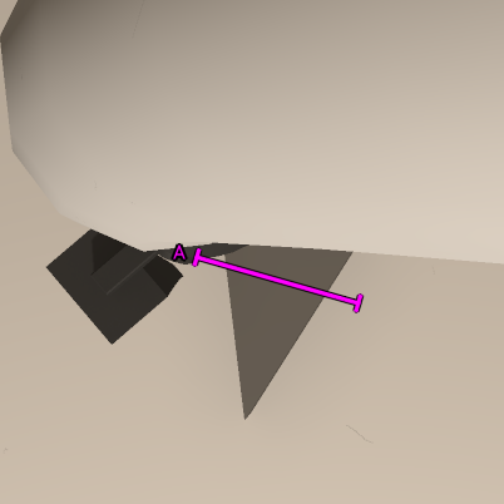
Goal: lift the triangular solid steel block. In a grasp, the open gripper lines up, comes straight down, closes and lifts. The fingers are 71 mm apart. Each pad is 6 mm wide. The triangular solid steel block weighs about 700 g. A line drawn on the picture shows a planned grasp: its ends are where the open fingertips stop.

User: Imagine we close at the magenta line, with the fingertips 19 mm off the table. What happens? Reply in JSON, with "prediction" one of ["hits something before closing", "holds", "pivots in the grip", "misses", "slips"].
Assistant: {"prediction": "holds"}
